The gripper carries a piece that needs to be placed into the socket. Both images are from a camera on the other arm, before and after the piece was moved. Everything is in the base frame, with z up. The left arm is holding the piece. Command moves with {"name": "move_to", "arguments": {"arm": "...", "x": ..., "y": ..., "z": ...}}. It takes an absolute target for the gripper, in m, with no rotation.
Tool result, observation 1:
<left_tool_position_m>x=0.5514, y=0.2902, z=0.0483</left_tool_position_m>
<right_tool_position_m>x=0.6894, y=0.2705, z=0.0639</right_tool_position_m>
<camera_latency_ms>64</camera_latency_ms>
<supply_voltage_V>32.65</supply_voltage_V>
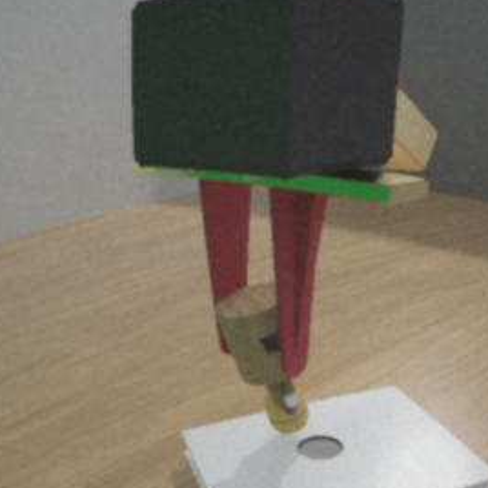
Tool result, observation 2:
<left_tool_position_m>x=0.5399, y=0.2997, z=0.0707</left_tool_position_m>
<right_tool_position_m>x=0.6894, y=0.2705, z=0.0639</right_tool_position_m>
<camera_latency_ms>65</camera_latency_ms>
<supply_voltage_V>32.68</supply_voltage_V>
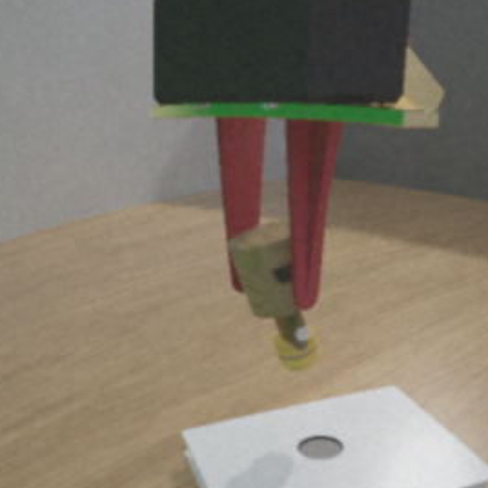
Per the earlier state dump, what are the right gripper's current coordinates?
x=0.6894, y=0.2705, z=0.0639
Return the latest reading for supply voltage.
32.68 V
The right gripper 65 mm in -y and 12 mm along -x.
{"name": "move_to", "arguments": {"arm": "right", "x": 0.6774, "y": 0.2055, "z": 0.0639}}
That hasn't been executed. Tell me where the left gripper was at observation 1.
x=0.5514, y=0.2902, z=0.0483
